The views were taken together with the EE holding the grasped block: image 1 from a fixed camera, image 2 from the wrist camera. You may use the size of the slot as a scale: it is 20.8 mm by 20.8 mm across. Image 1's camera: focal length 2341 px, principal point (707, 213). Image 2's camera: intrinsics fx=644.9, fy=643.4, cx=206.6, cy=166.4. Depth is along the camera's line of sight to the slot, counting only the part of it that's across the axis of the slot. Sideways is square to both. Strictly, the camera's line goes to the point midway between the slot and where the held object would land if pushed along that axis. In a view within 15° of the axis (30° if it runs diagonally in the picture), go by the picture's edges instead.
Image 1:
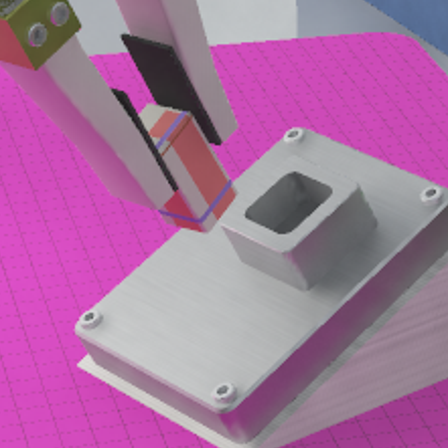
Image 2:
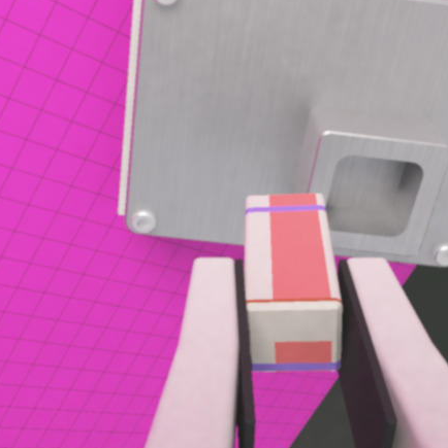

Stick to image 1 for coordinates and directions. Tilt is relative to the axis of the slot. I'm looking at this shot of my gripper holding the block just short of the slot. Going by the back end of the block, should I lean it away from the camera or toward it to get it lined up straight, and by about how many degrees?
Away from the camera, 4°
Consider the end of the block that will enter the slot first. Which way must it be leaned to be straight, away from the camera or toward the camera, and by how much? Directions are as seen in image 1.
Toward the camera, 4°
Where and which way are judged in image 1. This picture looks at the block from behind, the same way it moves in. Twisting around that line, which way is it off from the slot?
Counterclockwise.
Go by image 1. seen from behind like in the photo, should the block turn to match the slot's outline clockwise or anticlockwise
clockwise
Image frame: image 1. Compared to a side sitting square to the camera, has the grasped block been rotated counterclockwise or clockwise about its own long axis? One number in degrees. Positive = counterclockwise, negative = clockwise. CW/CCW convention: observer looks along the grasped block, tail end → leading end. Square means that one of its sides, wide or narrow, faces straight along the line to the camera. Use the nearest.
33
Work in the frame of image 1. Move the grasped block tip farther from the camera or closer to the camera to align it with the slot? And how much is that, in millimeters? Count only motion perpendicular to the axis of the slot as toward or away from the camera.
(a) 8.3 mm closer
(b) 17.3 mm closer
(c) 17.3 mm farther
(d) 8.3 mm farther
d
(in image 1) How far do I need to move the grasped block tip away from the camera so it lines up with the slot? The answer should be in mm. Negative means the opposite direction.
8.3
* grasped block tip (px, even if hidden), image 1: (203, 209)
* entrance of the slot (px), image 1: (288, 202)
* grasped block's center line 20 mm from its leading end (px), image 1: (173, 160)
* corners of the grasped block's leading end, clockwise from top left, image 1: (197, 186), (236, 195), (208, 233), (169, 223)
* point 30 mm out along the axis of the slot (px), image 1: (247, 125)
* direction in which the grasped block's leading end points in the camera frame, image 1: [0.24, 0.65, 0.72]
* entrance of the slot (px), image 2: (372, 197)
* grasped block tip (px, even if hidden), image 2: (285, 223)
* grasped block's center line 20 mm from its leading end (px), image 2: (289, 287)
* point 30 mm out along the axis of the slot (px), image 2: (406, 274)
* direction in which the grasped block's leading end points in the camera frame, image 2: [0.06, -0.51, 0.86]
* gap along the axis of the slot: 17.8 mm
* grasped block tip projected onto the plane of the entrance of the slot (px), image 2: (277, 183)
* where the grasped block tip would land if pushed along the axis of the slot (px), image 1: (228, 254)
